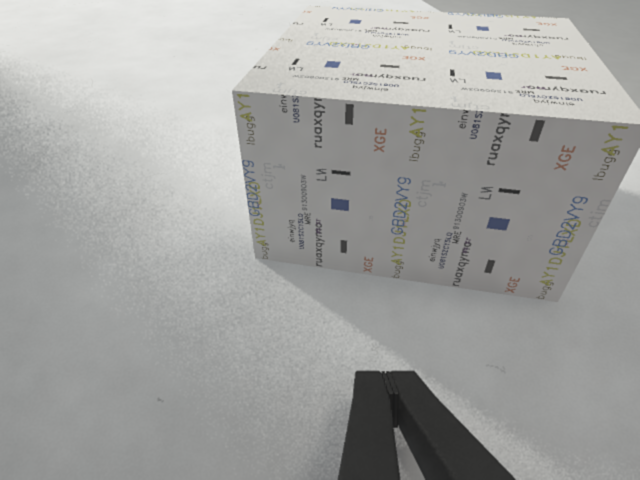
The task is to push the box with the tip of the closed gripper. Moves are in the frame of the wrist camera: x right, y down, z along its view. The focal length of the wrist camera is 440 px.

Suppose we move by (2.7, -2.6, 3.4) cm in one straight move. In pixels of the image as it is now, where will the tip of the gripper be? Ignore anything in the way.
(441, 291)

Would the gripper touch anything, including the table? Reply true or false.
false
